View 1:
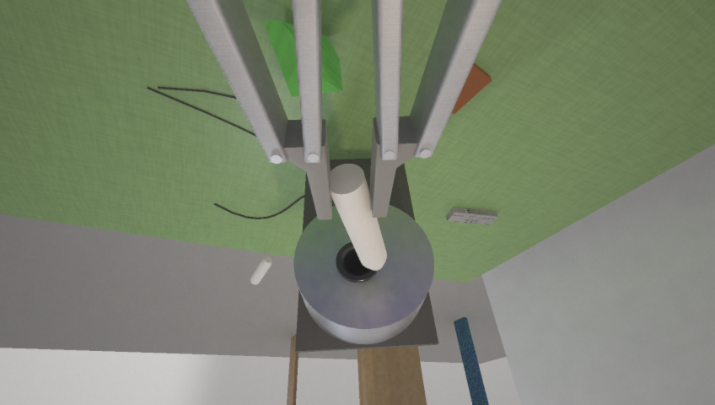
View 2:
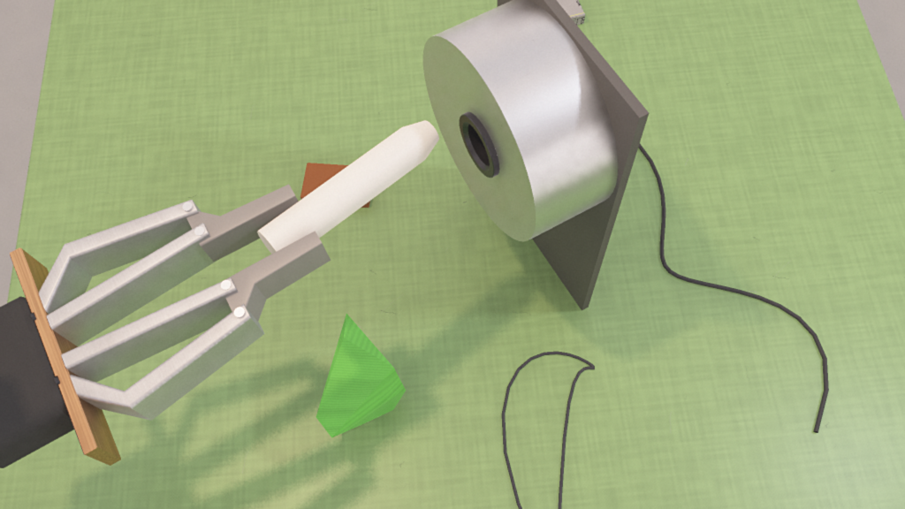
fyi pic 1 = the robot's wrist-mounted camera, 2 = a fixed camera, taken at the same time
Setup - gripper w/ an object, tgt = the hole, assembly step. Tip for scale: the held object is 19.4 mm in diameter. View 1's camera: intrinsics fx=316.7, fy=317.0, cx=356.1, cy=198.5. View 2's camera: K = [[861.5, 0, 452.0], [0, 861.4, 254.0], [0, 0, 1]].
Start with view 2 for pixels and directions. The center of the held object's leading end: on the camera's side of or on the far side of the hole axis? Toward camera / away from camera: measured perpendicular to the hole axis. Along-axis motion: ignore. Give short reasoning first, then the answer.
View 2: tip at (431, 130), hole at (475, 146)
View 1: tip at (375, 262), hole at (357, 260)
Let g be the gap along the axis, d the offset away from view 2's camera, and s the offset downward in view 2
s ≈ -16.8 mm
In view 2 it looks 16.5 mm out along the axis: 0.96 g + 0.28 d + 0.01 s = 16.5
In view 1 it looks -1.9 mm out along the axis: 0.44 g + 0.8 d + 0.42 s = -1.9
Solving: g = 18.4 mm, d = -3.7 mm
Answer: camera's side

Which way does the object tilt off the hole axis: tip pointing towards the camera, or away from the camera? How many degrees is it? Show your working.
If it were straight, the object would be seen about 76° from end-on
It's seen about 70° from end-on
Its back end leans 76 - 70 = 6° towards the camera, so its tip points away from the camera
Answer: away, 6°

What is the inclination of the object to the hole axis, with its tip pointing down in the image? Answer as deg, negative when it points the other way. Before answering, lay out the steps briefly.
Tip at (431, 130)
50 mm back along its center line: (351, 188)
If it were straight, that would be at (340, 173)
The difference has a component of 18.3 px down in the image
At about 2.1 px/mm, that's 18.3 / 2.1 = 8.7 mm
Its back end leans asin(8.7 / 50) = 10° that way, so its tip points up in the image
Answer: -10

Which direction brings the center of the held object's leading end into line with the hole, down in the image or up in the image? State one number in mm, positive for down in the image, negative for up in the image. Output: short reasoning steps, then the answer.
Tip at (431, 130), hole at (475, 146)
Gap along the axis ≈ 18.4 mm
Pushed straight in, it lands at (463, 115)
Its miss has a component of 33.7 px up in the image
Scale that way ≈ 2.0 px/mm
Offset = 33.7 / 2.0 = 16.8 mm
Answer: 16.8
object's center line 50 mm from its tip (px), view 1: (363, 228)
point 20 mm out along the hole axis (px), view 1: (357, 248)
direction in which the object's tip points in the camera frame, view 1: [0.20, 0.58, 0.79]
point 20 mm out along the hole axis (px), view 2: (441, 163)
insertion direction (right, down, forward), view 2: [0.87, -0.45, 0.21]
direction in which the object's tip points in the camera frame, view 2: [0.75, -0.59, 0.28]
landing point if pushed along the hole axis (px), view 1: (374, 273)
